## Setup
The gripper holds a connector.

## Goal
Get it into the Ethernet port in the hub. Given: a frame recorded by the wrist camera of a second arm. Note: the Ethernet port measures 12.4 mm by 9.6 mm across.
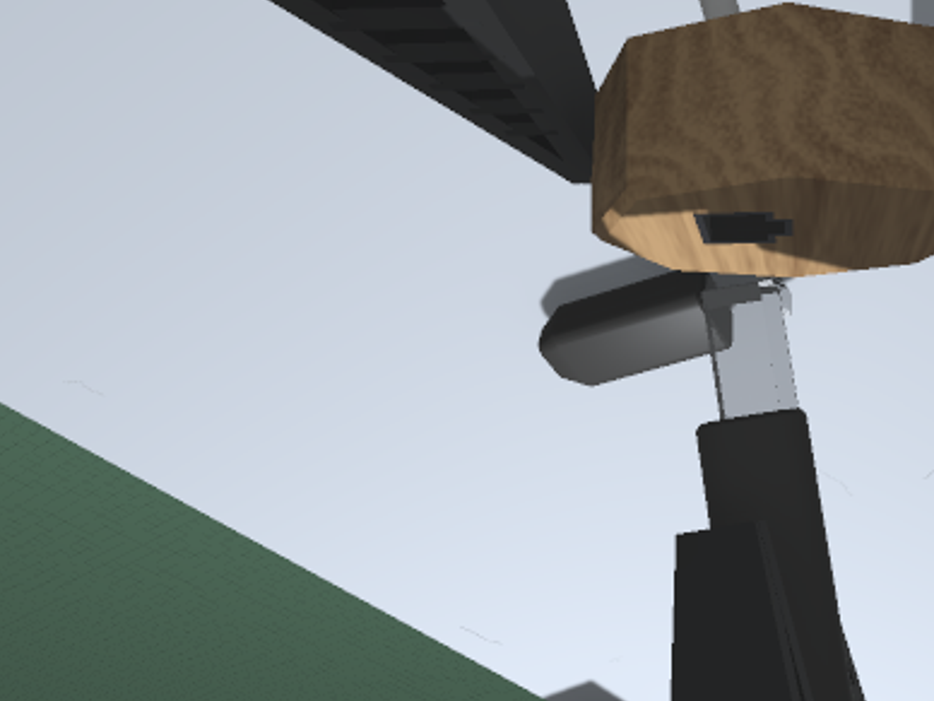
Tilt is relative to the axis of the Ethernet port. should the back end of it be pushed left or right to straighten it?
left
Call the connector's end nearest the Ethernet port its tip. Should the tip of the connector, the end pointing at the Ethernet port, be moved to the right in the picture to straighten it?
Yes
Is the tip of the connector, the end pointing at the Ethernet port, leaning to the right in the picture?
No
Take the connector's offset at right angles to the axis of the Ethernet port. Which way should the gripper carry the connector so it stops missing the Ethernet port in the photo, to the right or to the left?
It should carry it to the right.
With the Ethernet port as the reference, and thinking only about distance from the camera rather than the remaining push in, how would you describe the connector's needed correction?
Further from the camera
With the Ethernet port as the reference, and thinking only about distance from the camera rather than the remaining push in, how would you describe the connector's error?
Closer to the camera than the target
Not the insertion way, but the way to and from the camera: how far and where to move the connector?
3.1 mm farther from the camera
